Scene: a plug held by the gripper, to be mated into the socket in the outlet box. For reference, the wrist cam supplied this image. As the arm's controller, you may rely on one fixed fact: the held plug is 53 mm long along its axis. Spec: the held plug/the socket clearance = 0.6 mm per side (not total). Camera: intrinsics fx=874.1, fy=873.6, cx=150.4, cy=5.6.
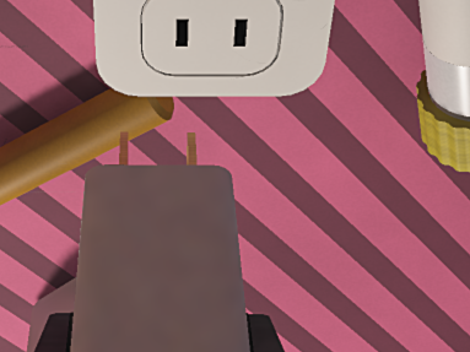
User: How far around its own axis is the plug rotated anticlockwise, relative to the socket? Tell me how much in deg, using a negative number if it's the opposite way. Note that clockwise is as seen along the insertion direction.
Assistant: 0
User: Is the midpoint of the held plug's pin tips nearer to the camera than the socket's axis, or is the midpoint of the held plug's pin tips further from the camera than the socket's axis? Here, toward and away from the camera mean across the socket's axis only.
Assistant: Further
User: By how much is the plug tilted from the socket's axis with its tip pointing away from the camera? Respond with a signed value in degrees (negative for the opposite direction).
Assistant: 0
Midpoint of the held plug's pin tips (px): (157, 142)
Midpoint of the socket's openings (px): (211, 33)
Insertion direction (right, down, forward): [0.00, -0.58, 0.81]
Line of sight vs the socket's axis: 37 deg
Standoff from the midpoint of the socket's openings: 30.5 mm
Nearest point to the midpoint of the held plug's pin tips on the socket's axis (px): (220, 130)
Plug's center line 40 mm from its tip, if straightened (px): (158, 326)
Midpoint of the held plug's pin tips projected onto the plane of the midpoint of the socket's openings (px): (156, 44)
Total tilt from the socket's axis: 0 deg
